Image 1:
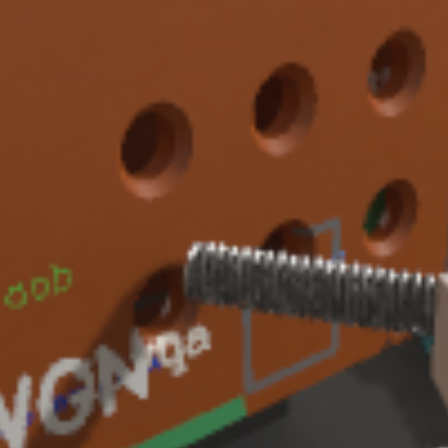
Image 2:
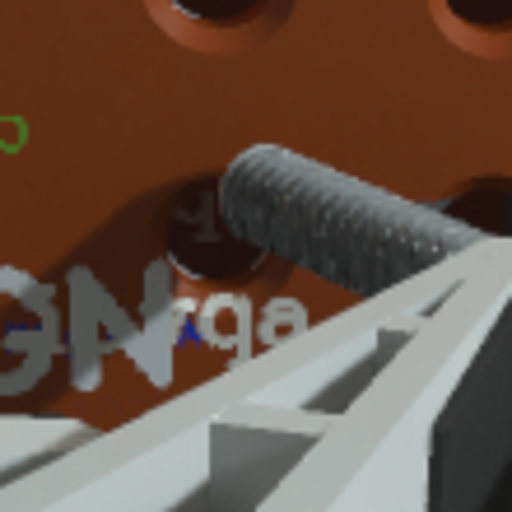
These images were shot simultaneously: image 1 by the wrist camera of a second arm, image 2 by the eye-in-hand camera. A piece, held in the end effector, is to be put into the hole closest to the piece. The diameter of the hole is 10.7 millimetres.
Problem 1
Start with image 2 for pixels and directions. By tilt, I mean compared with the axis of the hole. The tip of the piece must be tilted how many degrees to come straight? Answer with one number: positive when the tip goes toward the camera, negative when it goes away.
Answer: -10°
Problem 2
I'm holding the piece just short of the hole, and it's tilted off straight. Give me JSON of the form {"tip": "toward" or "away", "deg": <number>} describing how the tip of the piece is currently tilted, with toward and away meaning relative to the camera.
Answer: {"tip": "toward", "deg": 10}
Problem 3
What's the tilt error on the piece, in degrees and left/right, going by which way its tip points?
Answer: 26° left
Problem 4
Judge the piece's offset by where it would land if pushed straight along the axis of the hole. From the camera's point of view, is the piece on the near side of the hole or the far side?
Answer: The near side.
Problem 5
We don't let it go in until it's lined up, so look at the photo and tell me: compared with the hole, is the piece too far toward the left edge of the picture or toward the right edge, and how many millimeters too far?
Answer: Toward the right edge, 5.0 mm
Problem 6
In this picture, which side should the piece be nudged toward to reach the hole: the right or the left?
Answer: It should be nudged toward the left.
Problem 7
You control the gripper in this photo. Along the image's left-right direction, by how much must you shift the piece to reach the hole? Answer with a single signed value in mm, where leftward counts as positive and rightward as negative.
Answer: +5.0 mm
